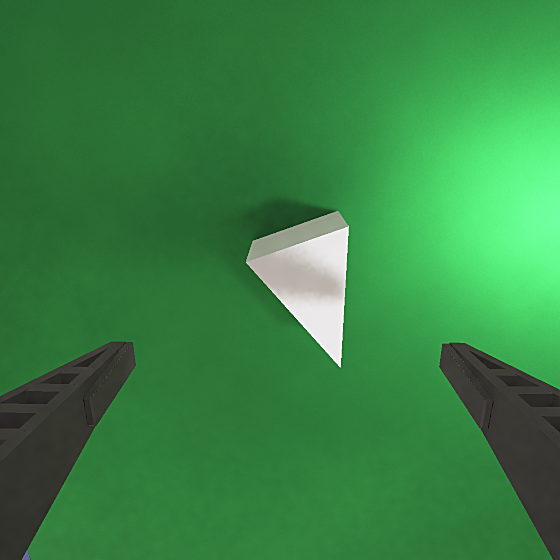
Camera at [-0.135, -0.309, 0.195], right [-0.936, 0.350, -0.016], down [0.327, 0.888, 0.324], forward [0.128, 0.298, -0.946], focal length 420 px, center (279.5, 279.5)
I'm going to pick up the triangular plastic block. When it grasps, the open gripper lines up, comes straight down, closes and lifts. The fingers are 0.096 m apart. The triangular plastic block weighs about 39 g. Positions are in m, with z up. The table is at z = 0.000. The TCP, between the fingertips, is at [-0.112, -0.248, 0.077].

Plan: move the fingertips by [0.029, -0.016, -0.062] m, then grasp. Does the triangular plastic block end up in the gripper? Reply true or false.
false
